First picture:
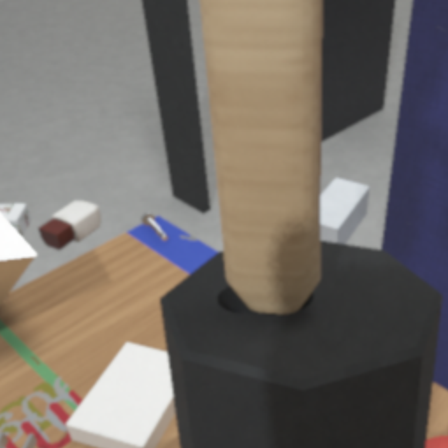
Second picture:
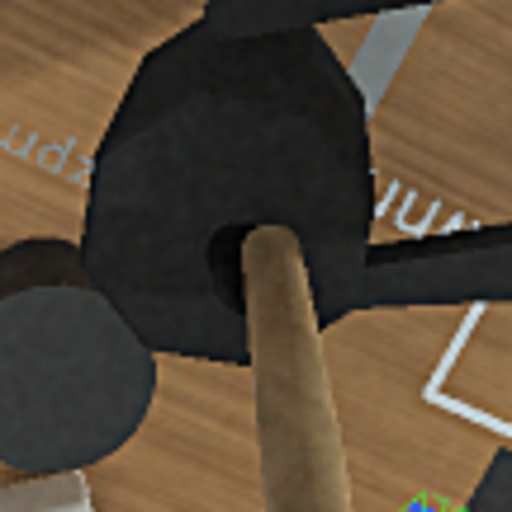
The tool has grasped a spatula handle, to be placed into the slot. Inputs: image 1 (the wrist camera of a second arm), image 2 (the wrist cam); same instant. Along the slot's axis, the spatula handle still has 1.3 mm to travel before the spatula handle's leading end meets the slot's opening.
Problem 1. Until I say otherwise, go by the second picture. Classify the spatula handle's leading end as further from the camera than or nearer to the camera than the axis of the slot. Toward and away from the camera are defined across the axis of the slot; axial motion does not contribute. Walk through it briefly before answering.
The second picture: leading end at (270, 257), slot at (243, 269)
The first picture: leading end at (274, 302), slot at (265, 296)
Let g be the gap along the axis, d the offset away from the second picture's camera, and s the offset to the right in the second picture
s ≈ 3.1 mm
In the second picture it looks -1.9 mm out along the axis: 0.37 g + 0.93 d - 0.02 s = -1.9
In the first picture it looks -0.8 mm out along the axis: 0.87 g + 0.19 d - 0.46 s = -0.8
Solving: g = 1.3 mm, d = -2.5 mm
Answer: nearer
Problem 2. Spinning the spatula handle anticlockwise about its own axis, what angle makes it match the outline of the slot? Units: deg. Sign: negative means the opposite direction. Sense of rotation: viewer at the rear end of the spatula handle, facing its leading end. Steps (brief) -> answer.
Across its leading end, its midline runs from (253, 258) to (287, 256)
Matched to the slot, that would run from (253, 261) to (287, 253)
So it's rolled about 9° clockwise
Answer: 9
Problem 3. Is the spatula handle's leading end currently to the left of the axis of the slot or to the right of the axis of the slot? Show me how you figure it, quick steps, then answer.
Leading end at (270, 257), slot at (243, 269)
Gap along the axis ≈ 1.3 mm
Pushed straight in, it lands at (270, 253)
Its miss has a component of 25.3 px to the right
Scale that way ≈ 8.04 px/mm
Offset = 25.3 / 8.04 = 3.1 mm
Answer: right
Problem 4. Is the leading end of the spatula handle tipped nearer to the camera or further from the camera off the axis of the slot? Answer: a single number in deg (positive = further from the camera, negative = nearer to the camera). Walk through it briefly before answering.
Leading end at (270, 257)
50 mm back along its center line: (299, 444)
If it were straight, that would be at (253, 453)
The difference has a component of 12.1 px nearer to the camera
At about 9.69 px/mm, that's 12.1 / 9.69 = 1.2 mm
Its rear end leans asin(1.2 / 50) = 1° that way, so its leading end points further from the camera
Answer: 1
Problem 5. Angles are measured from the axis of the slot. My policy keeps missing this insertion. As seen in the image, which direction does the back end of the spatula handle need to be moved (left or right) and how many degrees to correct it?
Left, 5 degrees
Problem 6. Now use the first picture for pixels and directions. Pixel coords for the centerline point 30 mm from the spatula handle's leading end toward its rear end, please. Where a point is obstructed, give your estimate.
(263, 49)
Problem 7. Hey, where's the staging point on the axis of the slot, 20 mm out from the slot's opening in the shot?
(259, 146)
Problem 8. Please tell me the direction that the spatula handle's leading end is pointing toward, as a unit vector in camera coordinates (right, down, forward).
[0.00, 0.87, 0.49]
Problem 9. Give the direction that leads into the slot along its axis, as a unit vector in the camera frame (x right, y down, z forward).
[0.00, 0.91, 0.42]
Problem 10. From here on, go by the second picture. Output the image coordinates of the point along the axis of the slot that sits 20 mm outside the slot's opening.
(234, 334)
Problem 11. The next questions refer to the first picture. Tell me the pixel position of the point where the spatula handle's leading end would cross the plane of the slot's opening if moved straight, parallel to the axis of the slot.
(274, 311)
